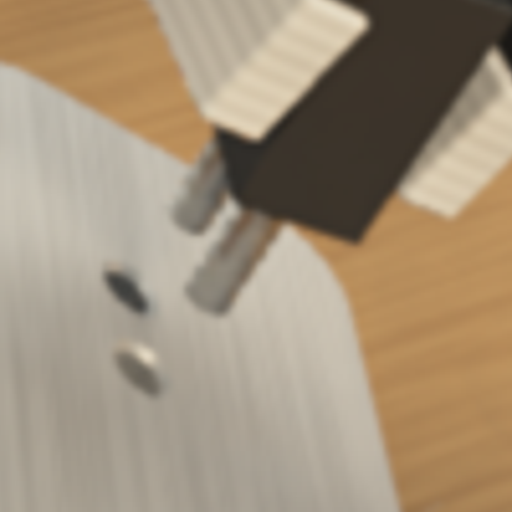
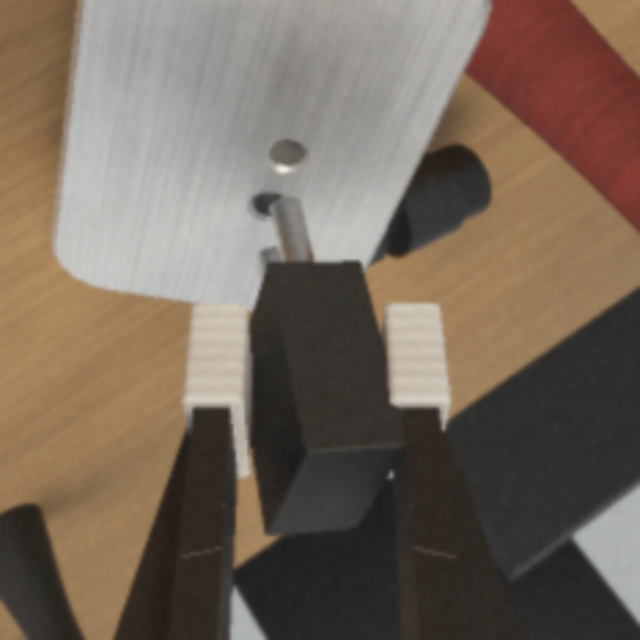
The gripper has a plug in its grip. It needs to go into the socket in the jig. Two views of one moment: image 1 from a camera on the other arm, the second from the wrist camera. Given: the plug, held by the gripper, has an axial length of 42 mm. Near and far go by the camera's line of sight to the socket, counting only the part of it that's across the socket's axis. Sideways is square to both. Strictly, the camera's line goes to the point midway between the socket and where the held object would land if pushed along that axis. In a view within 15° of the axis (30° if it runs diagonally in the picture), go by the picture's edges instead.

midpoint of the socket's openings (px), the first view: (136, 327)
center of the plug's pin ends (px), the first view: (197, 258)
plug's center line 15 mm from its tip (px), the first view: (272, 141)
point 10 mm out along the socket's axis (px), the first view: (200, 261)
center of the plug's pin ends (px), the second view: (278, 231)
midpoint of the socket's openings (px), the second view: (278, 182)
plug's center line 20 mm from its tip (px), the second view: (301, 343)
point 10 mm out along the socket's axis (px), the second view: (276, 230)
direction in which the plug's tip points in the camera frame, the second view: [-0.18, -0.78, 0.60]
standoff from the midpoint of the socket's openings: 9.9 mm
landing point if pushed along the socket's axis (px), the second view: (279, 184)
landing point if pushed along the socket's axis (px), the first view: (133, 323)
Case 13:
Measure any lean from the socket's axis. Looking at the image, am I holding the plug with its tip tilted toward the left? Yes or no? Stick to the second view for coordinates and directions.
Yes
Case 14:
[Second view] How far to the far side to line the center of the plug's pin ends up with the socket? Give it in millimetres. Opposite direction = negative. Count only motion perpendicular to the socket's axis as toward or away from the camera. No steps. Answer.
-0.4
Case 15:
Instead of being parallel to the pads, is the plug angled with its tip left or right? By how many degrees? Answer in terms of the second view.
10.5 deg left
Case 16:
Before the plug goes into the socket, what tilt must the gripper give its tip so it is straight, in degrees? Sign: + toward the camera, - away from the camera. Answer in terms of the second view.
-3.0°
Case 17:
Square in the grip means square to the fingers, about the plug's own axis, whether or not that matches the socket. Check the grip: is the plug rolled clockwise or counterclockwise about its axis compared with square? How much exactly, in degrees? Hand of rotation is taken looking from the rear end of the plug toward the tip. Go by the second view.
12.7 deg clockwise
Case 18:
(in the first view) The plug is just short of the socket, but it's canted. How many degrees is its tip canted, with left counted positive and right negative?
-9.7°
